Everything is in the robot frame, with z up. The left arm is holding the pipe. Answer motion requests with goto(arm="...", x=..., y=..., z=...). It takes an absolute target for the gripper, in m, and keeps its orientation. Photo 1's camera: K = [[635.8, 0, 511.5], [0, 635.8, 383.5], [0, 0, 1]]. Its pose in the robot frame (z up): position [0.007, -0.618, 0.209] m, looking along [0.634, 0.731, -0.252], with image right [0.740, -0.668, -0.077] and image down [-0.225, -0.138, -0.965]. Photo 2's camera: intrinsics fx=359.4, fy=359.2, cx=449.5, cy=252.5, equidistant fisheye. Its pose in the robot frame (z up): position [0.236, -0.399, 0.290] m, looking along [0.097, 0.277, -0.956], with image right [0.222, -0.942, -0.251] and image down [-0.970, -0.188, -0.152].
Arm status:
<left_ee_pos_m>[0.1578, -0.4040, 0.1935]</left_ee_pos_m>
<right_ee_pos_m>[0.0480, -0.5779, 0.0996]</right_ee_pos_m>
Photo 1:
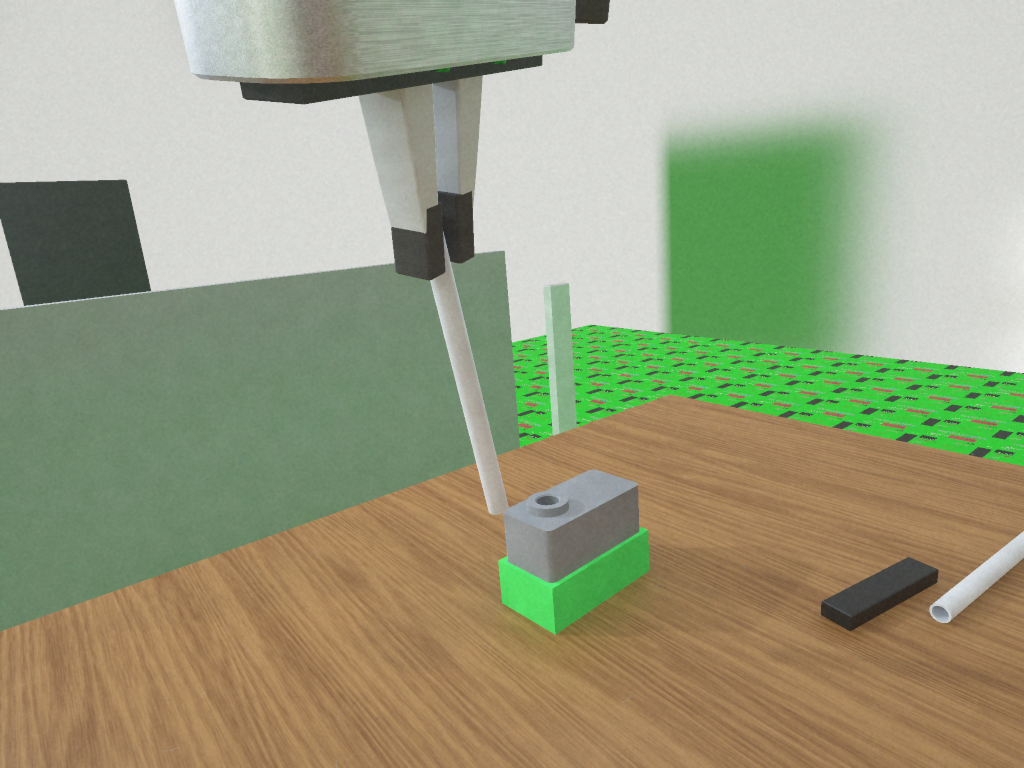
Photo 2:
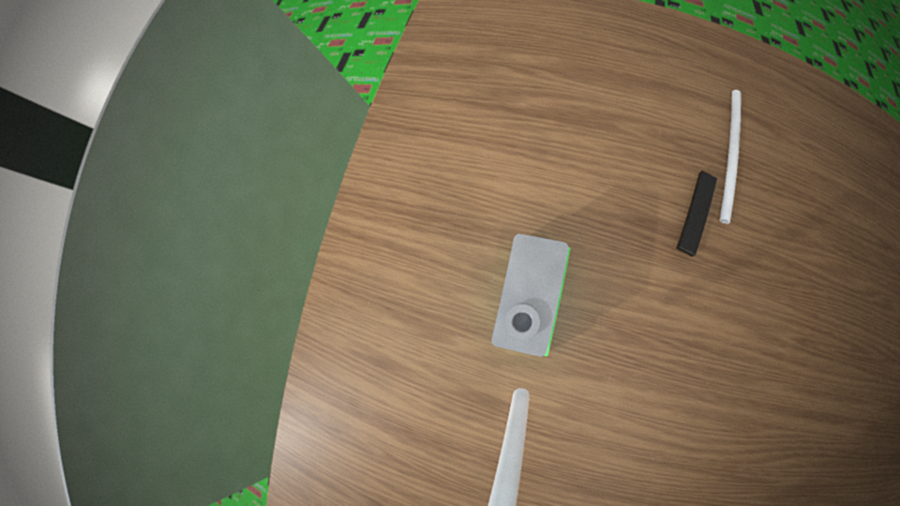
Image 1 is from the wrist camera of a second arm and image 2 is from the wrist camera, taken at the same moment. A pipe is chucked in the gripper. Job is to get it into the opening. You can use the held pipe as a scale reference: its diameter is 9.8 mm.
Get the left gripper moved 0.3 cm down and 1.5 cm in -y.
goto(arm="left", x=0.1578, y=-0.4190, z=0.1905)
